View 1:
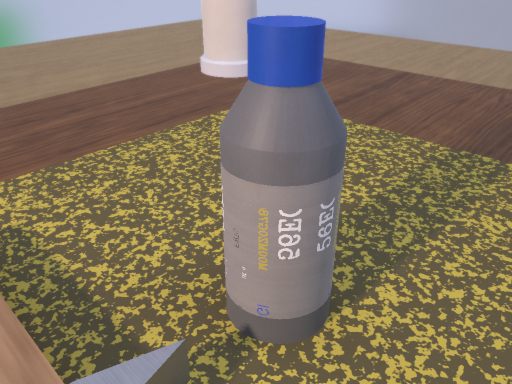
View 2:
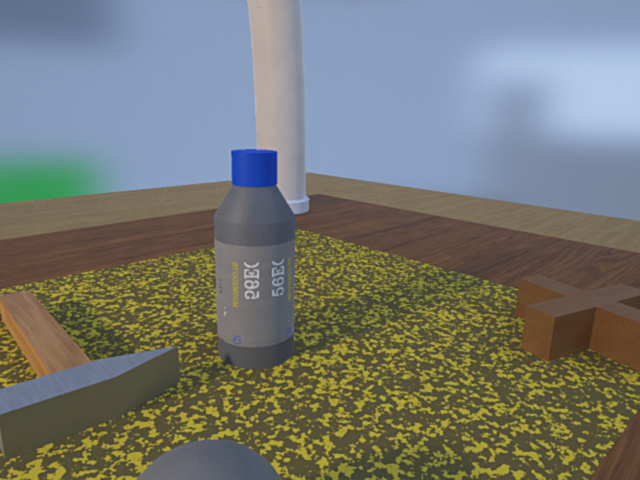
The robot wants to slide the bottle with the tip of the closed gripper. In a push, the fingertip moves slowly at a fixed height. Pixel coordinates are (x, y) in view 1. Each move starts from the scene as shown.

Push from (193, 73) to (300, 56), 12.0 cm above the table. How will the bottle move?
It starts to tip over.

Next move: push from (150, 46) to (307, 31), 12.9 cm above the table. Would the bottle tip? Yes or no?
Yes
